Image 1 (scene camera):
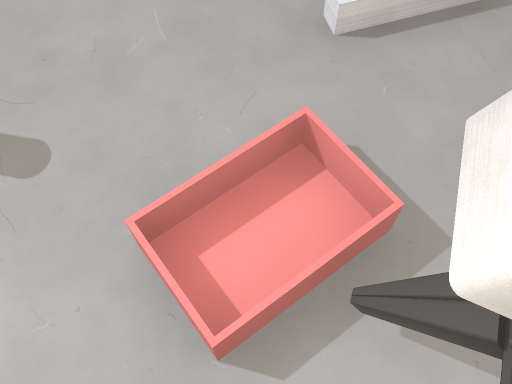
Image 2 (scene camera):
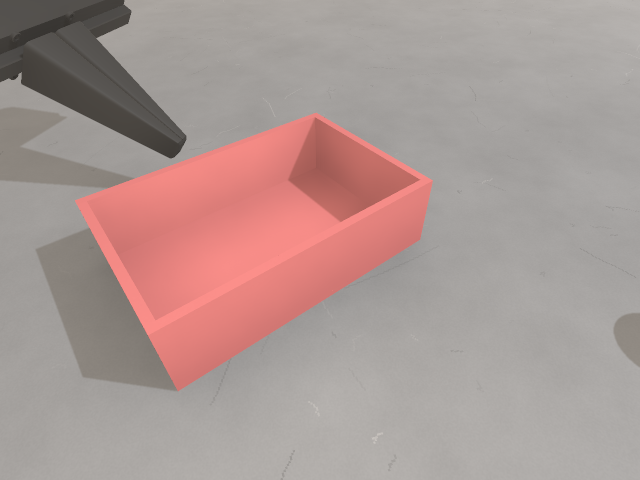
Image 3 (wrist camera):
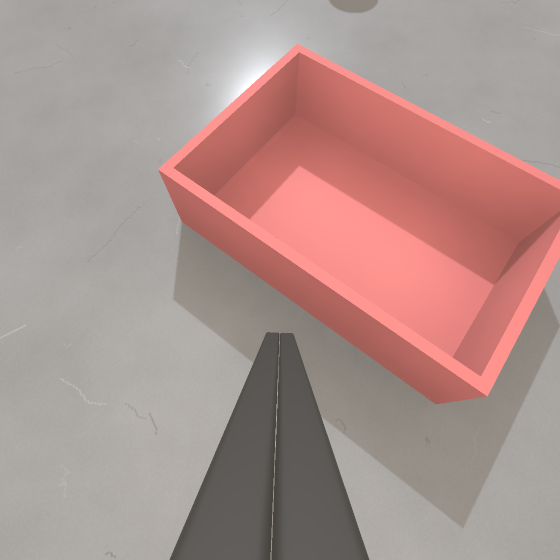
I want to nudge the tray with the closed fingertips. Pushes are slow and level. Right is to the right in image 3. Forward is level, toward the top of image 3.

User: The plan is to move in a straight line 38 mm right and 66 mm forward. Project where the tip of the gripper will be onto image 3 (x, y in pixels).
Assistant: (375, 180)

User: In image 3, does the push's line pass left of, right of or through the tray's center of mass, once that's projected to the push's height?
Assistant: Through it

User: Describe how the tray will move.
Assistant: It slides along with almost no turn.
